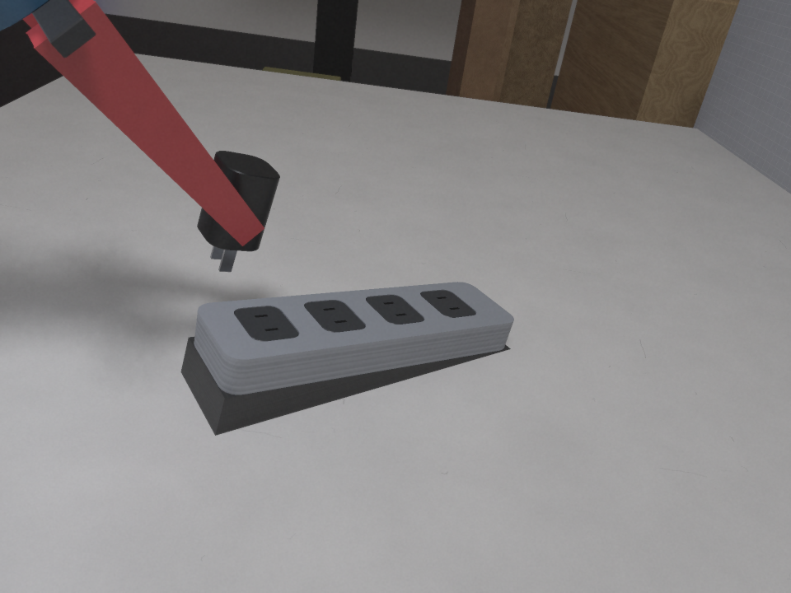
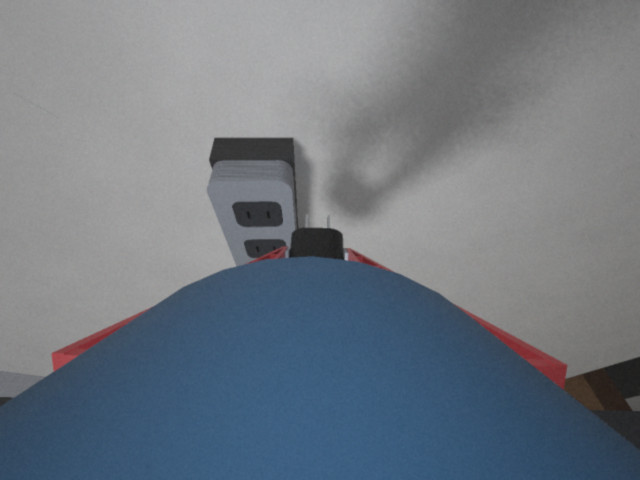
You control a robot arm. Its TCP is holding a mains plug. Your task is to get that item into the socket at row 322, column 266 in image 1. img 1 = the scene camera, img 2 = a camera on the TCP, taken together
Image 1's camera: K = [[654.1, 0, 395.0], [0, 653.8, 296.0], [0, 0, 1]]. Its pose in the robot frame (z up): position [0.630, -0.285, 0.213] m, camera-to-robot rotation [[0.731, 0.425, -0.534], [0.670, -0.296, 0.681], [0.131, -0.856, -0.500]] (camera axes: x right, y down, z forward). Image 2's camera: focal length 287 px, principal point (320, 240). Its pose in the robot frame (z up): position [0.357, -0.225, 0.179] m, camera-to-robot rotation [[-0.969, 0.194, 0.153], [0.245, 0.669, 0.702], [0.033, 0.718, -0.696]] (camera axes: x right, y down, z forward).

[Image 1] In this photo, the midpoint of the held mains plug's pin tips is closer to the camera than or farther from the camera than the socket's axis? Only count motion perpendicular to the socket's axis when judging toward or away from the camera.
farther

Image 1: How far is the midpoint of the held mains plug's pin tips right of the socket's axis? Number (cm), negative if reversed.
-2.59

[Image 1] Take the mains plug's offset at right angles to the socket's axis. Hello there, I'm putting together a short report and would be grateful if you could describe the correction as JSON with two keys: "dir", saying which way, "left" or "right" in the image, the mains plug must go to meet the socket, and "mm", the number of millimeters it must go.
{"dir": "right", "mm": 25.9}

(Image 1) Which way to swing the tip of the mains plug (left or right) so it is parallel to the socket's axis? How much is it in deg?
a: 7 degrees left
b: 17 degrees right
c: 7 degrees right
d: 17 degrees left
c

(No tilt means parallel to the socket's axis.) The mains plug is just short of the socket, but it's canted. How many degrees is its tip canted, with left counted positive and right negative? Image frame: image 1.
+7°
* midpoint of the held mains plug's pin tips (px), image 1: (220, 265)
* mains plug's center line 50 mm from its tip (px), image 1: (245, 173)
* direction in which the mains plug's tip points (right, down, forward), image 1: [-0.35, 0.85, 0.40]
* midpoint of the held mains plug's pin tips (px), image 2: (317, 217)
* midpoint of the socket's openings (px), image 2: (258, 214)
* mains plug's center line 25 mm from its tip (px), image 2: (316, 254)
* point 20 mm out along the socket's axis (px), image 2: (255, 239)
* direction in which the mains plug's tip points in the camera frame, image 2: [0.02, -0.86, 0.51]
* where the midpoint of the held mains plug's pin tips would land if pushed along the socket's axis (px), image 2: (317, 202)
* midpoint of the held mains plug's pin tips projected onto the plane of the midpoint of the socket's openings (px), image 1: (217, 286)

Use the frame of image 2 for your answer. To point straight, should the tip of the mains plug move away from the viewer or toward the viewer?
away

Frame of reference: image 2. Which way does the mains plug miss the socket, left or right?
right

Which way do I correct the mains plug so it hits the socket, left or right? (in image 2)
left
